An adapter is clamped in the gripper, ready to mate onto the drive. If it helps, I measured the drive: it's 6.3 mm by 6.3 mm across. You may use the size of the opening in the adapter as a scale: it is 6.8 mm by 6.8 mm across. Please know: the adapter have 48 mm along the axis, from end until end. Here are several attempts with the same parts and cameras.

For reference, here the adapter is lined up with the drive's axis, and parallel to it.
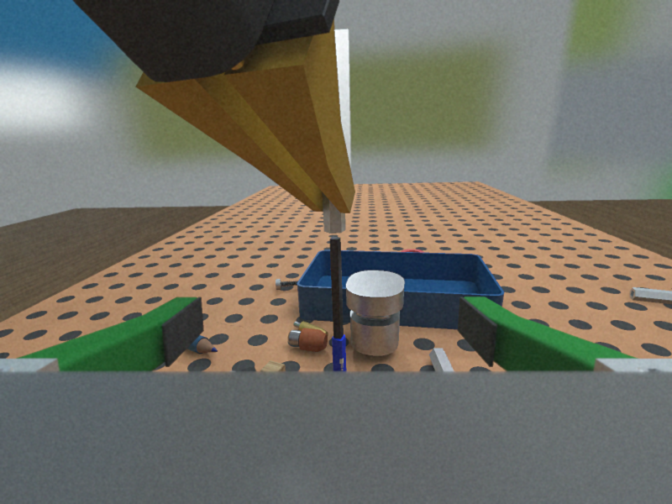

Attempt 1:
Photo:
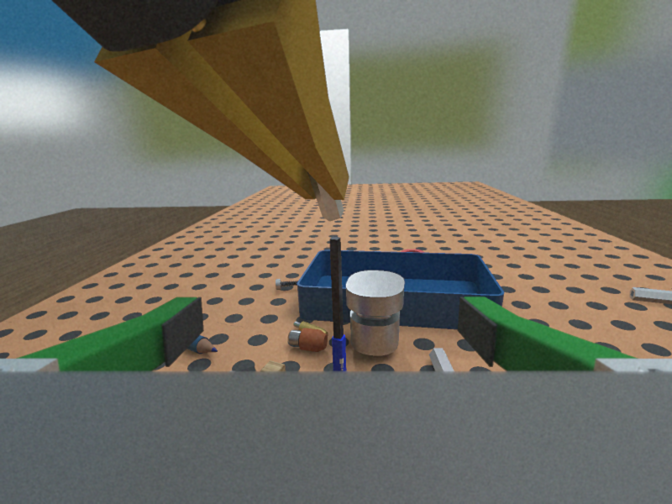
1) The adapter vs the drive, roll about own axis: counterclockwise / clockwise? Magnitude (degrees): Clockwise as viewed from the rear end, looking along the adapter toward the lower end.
0°
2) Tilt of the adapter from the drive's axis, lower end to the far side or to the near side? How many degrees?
27° to the far side
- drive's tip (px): [335, 238]

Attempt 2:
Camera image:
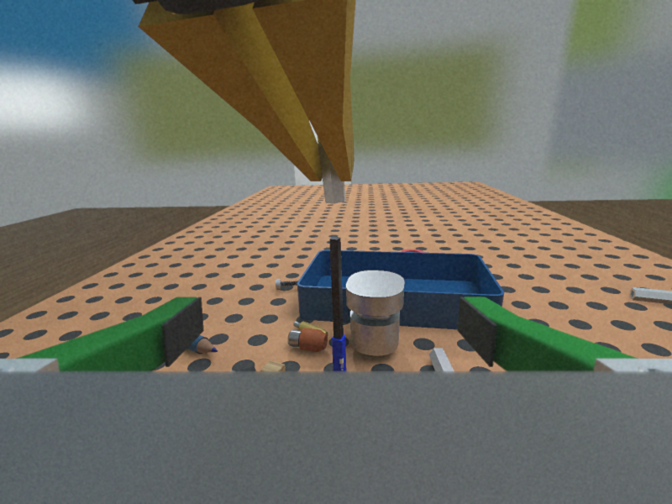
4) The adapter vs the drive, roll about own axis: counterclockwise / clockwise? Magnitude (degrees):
15° counterclockwise
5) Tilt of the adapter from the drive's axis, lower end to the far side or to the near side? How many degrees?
2° to the far side
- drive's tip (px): [335, 238]

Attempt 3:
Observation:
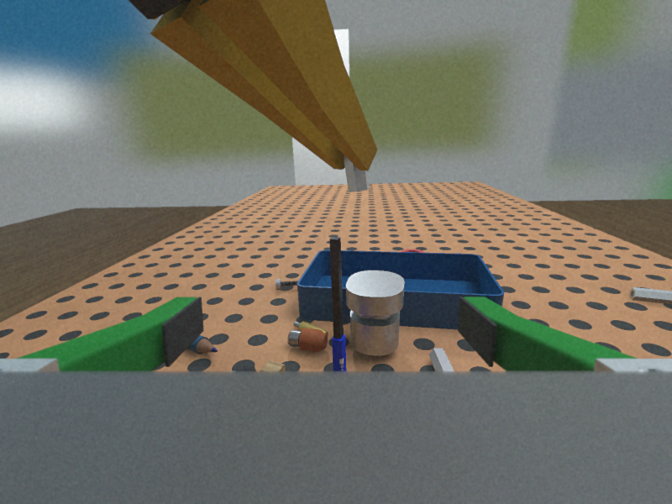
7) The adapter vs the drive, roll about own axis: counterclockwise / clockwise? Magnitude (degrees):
8° counterclockwise
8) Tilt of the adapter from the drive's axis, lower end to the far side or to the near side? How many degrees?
2° to the near side
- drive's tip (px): [335, 238]

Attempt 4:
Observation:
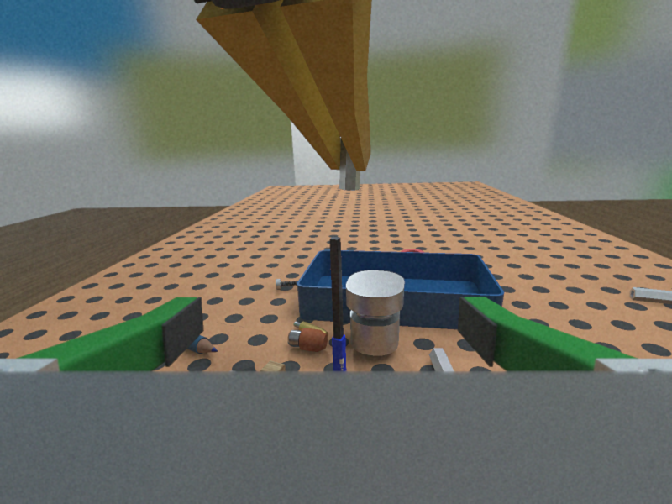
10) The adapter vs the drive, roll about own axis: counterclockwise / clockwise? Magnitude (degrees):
4° clockwise
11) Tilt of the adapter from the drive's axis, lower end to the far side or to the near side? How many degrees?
2° to the near side
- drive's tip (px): [335, 238]

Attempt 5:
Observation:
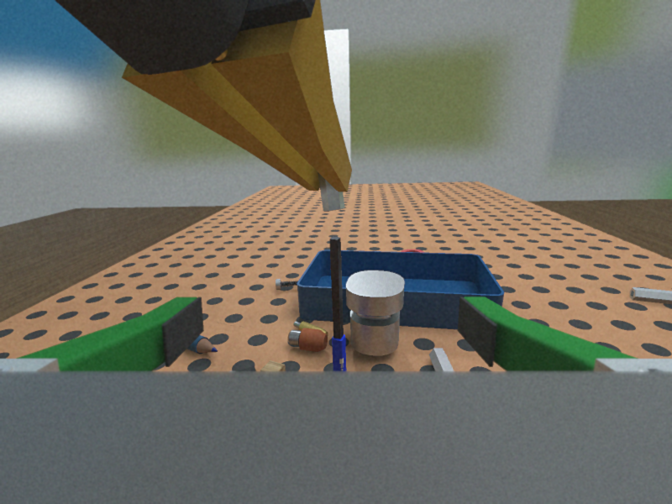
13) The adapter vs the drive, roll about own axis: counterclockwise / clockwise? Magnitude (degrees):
0°
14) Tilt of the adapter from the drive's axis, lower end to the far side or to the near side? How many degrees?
8° to the near side
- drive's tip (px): [335, 238]

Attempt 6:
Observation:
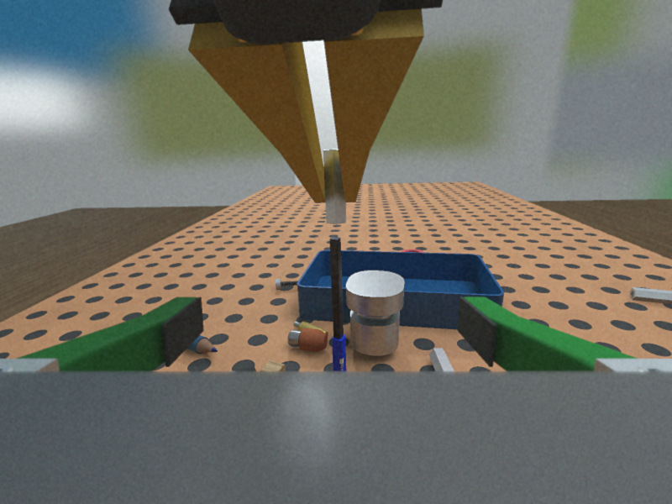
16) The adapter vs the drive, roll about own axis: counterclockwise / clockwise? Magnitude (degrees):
19° counterclockwise
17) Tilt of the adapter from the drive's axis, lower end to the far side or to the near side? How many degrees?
0°
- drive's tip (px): [335, 238]

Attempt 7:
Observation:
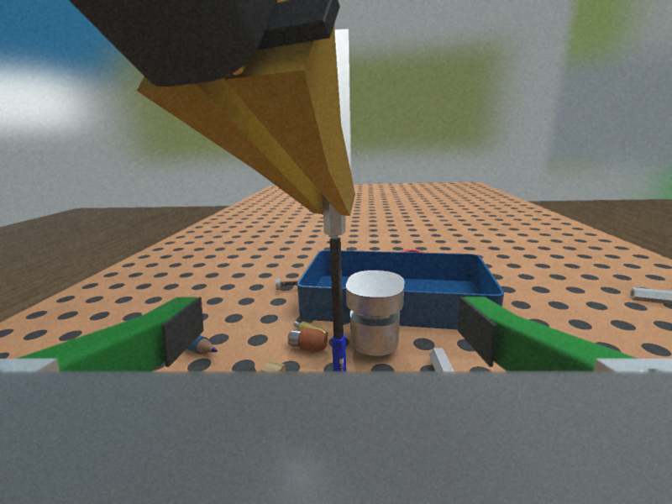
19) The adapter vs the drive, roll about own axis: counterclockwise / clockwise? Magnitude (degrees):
0°
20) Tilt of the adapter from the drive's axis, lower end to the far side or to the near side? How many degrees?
0°
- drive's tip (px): [335, 238]
